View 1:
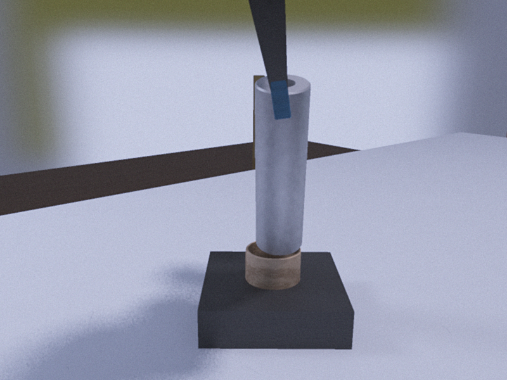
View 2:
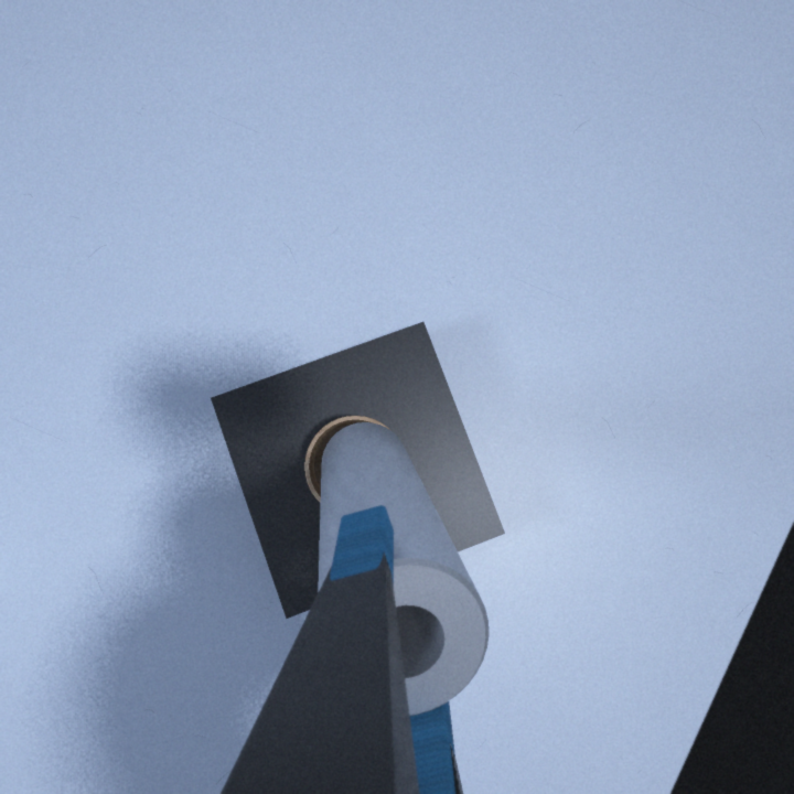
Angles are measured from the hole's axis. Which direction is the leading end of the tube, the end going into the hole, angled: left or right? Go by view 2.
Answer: left
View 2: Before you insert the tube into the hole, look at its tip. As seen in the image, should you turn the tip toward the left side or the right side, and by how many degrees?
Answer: The right side, 5 degrees
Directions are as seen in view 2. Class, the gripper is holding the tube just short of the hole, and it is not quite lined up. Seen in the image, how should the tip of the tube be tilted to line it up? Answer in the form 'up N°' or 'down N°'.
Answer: down 16°
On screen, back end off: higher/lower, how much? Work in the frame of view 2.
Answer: Lower, 16°
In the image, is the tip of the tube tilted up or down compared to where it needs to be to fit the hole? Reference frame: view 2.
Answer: up
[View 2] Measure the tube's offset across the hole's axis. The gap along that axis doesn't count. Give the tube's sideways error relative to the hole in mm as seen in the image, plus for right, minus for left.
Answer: +5 mm
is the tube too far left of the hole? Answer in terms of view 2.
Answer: no
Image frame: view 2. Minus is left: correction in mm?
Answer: -5 mm
